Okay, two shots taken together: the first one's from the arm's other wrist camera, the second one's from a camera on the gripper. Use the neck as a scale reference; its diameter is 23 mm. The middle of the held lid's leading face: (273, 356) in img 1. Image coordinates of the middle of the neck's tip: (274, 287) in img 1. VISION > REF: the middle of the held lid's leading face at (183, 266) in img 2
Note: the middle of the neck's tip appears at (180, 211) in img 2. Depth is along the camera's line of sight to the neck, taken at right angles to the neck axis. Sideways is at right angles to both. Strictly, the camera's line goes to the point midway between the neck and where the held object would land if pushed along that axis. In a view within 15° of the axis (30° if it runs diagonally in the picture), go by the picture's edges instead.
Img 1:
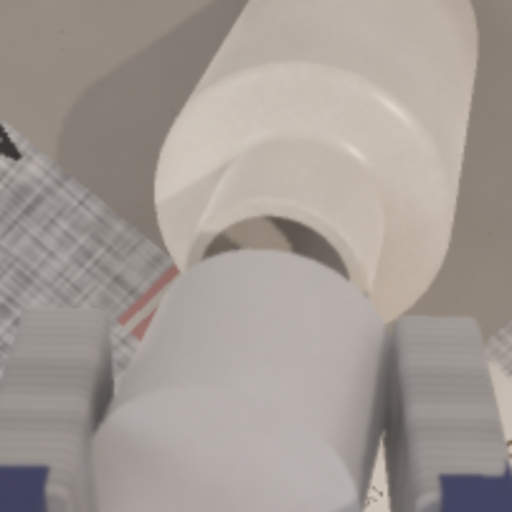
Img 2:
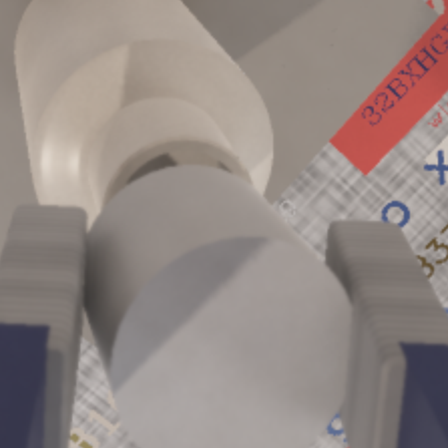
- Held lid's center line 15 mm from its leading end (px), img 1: (243, 440)
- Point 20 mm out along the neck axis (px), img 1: (242, 376)
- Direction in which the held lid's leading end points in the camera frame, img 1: [0.19, -0.64, 0.74]
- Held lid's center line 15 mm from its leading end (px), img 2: (214, 319)
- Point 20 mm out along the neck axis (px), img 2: (211, 278)
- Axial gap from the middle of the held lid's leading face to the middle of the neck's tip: 16 mm
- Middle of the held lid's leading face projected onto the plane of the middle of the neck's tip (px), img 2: (161, 214)
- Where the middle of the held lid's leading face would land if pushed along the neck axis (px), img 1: (296, 287)

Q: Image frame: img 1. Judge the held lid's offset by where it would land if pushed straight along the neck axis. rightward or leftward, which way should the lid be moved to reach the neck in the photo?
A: leftward

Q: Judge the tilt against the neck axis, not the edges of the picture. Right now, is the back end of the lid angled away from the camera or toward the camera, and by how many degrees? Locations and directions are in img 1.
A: Away from the camera, 4 degrees

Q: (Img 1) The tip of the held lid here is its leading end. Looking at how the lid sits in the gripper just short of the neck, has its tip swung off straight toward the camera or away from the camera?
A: Its tip has swung 4° toward the camera.

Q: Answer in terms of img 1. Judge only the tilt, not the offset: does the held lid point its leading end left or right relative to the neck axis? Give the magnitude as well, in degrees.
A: 1 degree right

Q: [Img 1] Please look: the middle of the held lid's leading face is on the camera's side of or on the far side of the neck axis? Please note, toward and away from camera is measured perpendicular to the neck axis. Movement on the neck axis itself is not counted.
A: Camera's side

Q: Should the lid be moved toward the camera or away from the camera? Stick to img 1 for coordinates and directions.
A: away from the camera

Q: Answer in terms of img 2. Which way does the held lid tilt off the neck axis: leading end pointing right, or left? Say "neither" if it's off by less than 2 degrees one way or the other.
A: Left

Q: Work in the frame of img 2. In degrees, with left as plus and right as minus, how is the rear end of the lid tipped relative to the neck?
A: -3°

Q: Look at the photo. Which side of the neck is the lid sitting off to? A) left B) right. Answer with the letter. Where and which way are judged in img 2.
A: A

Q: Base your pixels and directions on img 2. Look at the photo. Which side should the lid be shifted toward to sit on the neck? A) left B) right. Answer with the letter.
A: B
